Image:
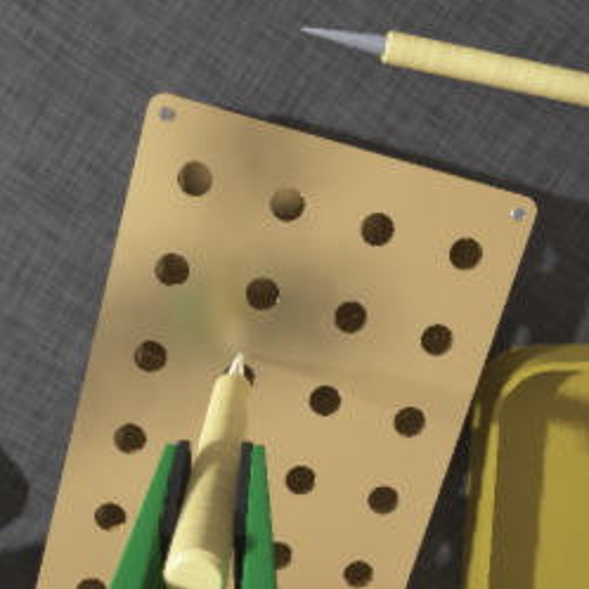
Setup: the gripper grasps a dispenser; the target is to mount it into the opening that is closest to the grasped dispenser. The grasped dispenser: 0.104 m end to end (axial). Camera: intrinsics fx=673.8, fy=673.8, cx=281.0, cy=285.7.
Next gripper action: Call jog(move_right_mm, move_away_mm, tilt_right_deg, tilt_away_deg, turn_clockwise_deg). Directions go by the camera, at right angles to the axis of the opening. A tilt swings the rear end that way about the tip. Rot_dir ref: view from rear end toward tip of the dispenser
jog(0.3, 8.2, 2, -2, 0)
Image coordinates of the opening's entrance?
[238, 379]
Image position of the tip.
[239, 356]
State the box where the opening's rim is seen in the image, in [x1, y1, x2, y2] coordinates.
[222, 363, 255, 394]
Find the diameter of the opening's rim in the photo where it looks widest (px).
33
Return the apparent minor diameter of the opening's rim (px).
31
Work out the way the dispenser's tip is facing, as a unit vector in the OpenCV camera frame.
[0.00, -0.23, 0.97]
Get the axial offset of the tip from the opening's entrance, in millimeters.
2.8
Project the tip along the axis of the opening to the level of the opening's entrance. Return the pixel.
[240, 353]
